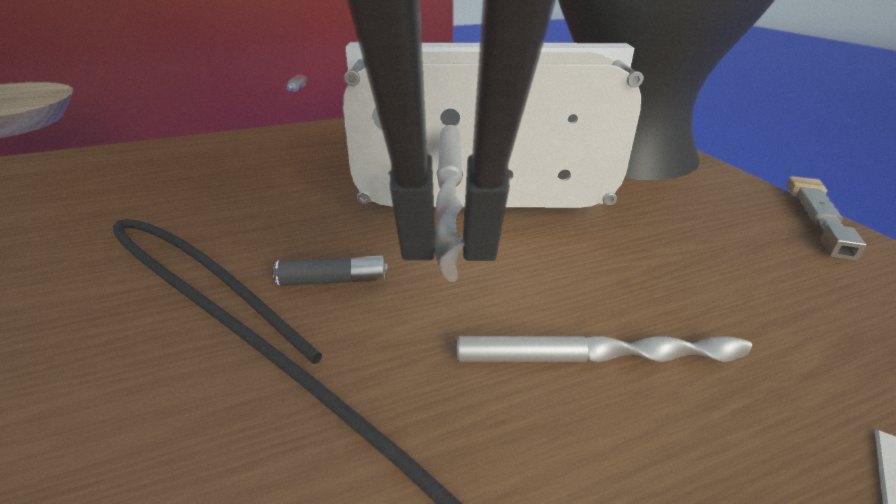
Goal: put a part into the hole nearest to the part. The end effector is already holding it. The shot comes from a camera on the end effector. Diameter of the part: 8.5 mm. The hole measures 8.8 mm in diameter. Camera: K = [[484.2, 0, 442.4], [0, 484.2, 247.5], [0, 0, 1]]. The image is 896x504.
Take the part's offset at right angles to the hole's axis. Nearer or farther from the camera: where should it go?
nearer
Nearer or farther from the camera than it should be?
farther
